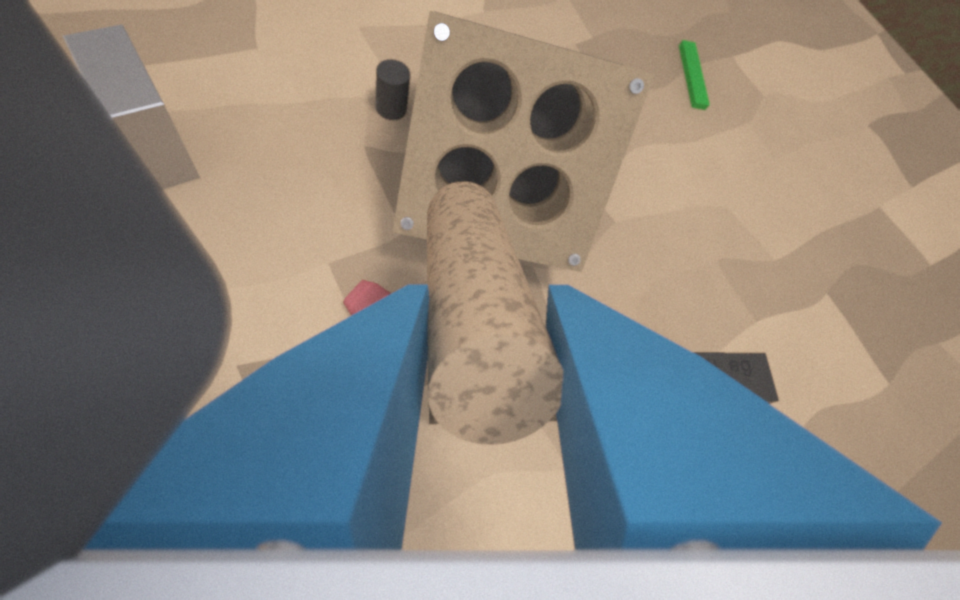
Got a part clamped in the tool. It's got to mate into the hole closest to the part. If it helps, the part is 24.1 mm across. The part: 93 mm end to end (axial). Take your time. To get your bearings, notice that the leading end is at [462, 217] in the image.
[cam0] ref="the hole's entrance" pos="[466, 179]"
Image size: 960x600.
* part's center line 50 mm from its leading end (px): [475, 283]
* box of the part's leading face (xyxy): [427, 181, 497, 249]
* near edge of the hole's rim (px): [466, 147]
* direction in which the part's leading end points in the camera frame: [-0.11, -0.47, 0.87]
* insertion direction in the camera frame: [-0.04, -0.47, 0.88]
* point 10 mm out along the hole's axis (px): [466, 186]
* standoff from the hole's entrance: 39 mm
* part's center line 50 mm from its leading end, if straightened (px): [462, 283]
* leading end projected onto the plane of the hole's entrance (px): [462, 185]
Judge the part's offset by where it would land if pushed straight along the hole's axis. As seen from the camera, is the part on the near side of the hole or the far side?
far
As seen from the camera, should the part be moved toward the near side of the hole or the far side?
near
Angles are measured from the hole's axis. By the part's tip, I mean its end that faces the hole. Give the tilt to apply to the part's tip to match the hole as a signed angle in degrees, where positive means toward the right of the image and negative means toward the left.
+4°
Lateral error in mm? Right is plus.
-1 mm
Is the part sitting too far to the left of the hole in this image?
Yes
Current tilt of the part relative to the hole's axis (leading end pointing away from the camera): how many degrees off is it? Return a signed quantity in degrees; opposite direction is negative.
0
